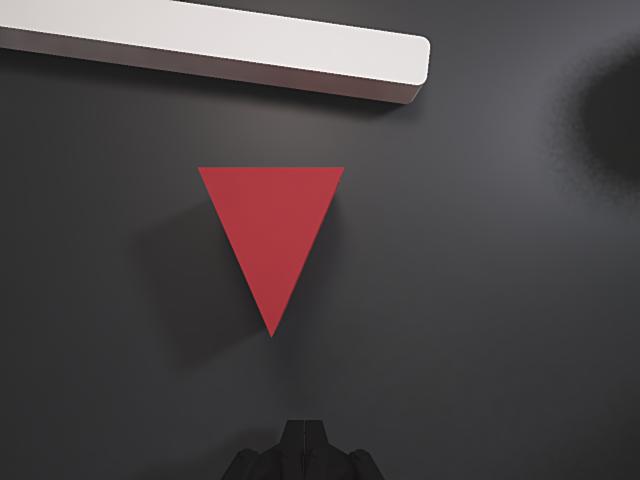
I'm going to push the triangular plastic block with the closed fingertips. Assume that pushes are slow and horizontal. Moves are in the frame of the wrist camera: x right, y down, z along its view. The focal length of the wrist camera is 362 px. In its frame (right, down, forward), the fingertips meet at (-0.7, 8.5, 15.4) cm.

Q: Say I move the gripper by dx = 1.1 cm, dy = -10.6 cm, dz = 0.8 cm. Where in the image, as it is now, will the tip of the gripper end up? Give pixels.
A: (329, 194)

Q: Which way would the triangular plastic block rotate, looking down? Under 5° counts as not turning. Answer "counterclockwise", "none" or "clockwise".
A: counterclockwise

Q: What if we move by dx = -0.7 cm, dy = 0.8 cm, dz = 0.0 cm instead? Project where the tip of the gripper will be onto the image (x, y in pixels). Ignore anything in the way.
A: (288, 459)

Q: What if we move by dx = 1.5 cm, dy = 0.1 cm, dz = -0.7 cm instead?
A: (340, 451)
